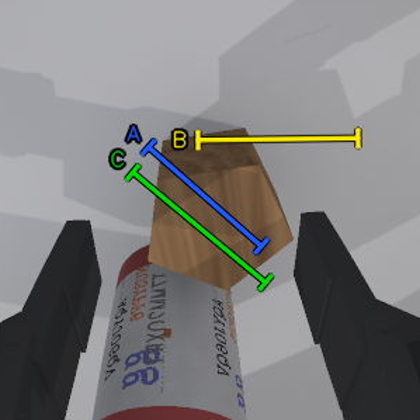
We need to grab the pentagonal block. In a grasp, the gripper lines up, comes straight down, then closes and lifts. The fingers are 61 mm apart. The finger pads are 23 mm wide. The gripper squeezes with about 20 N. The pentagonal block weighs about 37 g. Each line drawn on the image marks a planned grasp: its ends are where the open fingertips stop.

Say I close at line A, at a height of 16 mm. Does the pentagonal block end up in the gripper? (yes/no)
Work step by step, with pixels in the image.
Open fingertips: (148, 147) and (261, 246)
Way in: clear.
The fingers overlap it by 19 mm from their tips.
Width at the pads: 49 mm
Once gripped, the pads press on it head-on.
Weight: about 37 g
Center of mass: (214, 205), 2 mm horizontally from the middle of where it's gripped
The pads can hold that.
Answer: yes
